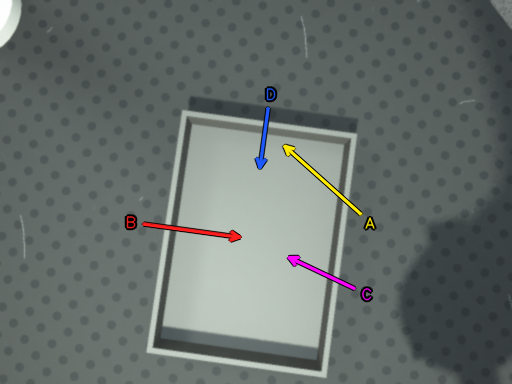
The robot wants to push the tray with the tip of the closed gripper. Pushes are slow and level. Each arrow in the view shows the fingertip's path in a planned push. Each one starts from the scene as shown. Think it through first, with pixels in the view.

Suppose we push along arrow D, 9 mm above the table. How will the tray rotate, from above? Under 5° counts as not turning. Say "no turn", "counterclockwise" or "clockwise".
Center of mass: [253, 240]
Path: [268, 108] to [260, 167]
Looking along the push, its line passes 3 mm right of the center of mass.
That leaves almost no lever to turn it.
Answer: no turn

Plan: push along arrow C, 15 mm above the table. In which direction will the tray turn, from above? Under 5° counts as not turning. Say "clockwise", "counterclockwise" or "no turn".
Center of mass: [253, 240]
Path: [354, 288] to [289, 257]
The line of the push goes through the center of mass.
That leaves almost no lever to turn it.
Answer: no turn

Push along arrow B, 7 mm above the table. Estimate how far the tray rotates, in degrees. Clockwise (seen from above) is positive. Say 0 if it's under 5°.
Center of mass: [253, 240]
Path: [144, 224] to [239, 237]
Looking along the push, its line passes 1 mm left of the center of mass.
That leaves almost no lever to turn it.
Answer: 0
